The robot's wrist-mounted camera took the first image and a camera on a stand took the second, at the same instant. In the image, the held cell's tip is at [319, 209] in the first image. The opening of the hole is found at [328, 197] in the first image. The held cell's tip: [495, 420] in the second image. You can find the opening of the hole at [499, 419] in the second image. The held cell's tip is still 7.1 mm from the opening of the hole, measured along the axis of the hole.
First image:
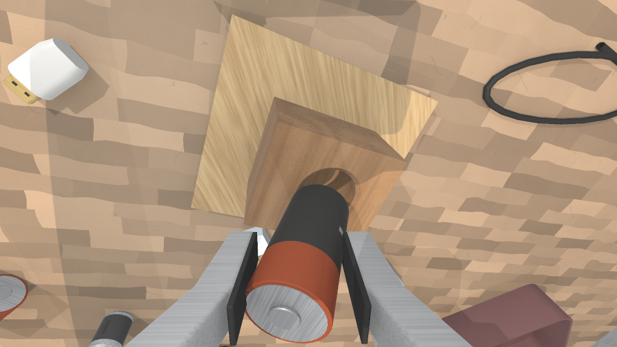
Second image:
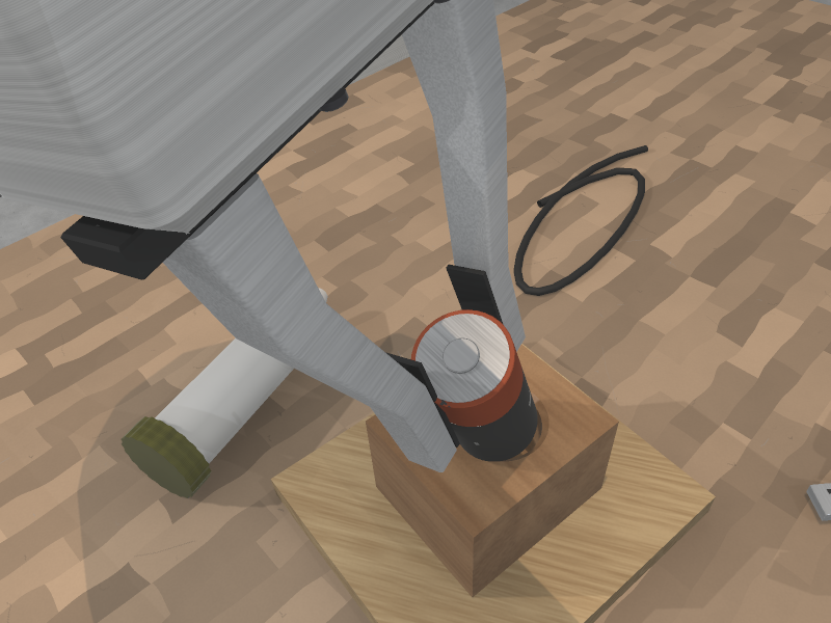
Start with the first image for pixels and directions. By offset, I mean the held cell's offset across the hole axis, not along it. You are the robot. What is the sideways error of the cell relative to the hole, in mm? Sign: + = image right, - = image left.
-6 mm

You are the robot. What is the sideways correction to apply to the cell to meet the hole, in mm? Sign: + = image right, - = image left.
+6 mm

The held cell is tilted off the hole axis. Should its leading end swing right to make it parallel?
no

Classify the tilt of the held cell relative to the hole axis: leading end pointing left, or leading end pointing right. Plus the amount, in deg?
right, 20.0 degrees

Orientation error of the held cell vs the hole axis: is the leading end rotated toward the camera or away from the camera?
away

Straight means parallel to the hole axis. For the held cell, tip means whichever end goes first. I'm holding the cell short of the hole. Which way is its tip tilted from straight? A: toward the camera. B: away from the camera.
B
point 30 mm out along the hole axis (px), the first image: [346, 244]
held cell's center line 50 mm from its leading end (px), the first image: [285, 315]
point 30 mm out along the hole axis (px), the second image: [503, 356]
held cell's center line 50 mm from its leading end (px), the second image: [461, 356]
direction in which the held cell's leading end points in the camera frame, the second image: [0.24, 0.44, 0.86]
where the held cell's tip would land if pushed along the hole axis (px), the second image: [494, 433]
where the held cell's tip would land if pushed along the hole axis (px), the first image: [316, 200]
